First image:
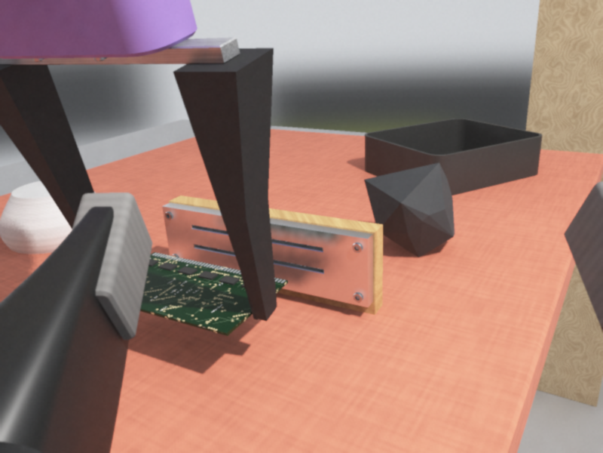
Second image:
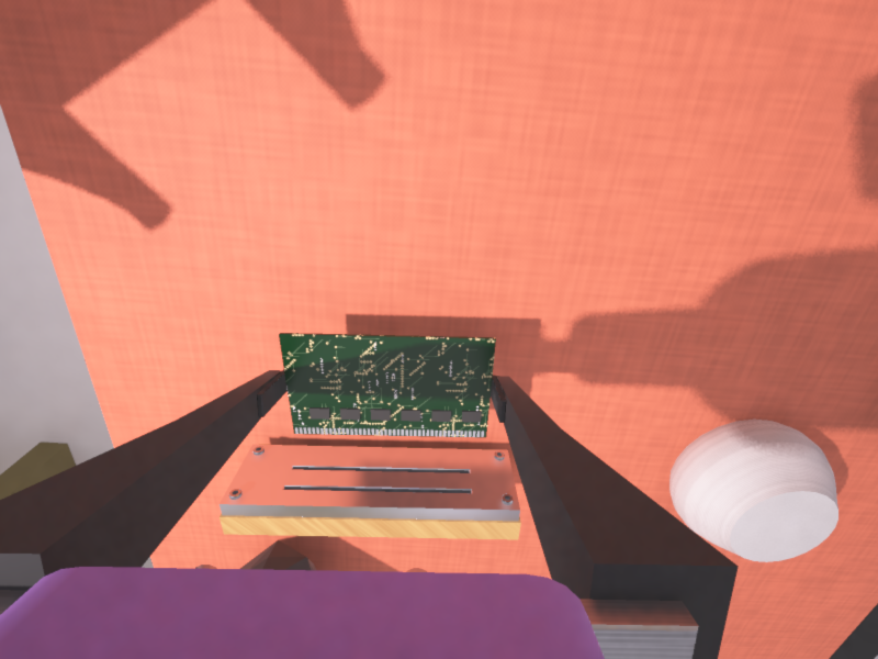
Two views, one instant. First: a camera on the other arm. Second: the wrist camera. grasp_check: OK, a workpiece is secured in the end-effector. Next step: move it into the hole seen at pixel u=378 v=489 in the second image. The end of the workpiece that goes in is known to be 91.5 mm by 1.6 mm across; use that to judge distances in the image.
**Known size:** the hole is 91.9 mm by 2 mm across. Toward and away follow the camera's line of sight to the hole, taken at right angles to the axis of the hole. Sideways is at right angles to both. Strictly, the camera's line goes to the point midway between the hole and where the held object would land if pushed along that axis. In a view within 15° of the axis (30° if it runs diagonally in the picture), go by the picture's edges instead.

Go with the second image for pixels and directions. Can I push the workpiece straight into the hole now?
No. Shift the workpiece 7.0 mm left and 6.5 mm to the near side. Then push it straight in.
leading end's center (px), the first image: [216, 266]
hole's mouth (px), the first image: [252, 237]
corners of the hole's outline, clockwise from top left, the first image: [193, 225], [319, 247], [319, 250], [194, 228]
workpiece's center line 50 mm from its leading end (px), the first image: [153, 309]
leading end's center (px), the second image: [390, 434]
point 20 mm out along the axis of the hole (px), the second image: [376, 458]
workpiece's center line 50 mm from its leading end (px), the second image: [388, 342]
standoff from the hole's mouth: 28.0 mm
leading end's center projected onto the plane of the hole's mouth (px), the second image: [391, 478]
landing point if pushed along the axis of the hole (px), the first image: [245, 247]
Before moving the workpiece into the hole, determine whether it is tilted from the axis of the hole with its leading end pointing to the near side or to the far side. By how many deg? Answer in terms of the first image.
0°
